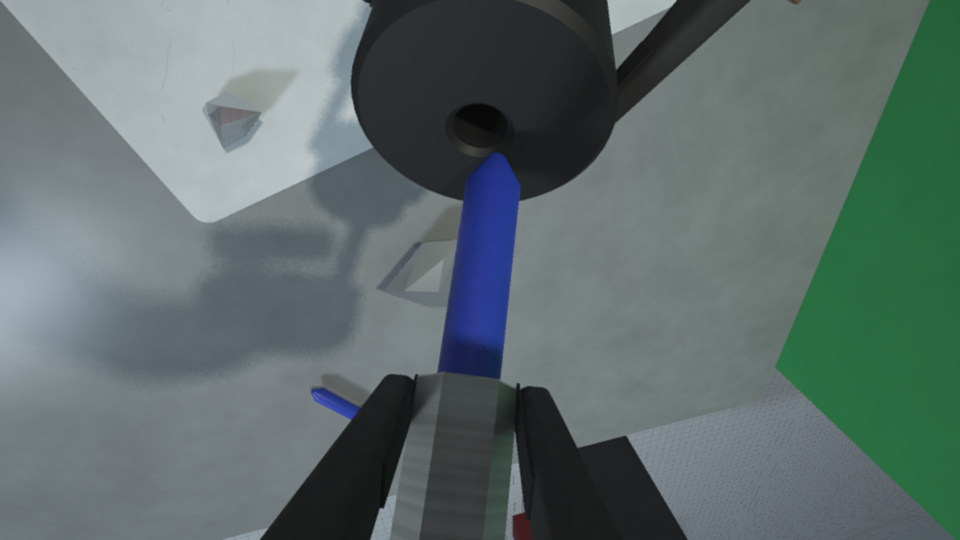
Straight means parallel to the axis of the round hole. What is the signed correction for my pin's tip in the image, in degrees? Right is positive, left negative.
-2°
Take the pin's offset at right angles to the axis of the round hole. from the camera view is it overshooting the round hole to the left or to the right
to the right
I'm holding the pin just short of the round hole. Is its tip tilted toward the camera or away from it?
Toward the camera.
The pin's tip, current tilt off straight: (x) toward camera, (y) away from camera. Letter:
x
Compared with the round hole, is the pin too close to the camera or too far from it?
Too far
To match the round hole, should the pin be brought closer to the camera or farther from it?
Closer
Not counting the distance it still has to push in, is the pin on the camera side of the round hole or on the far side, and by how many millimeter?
On the far side, 5 mm.
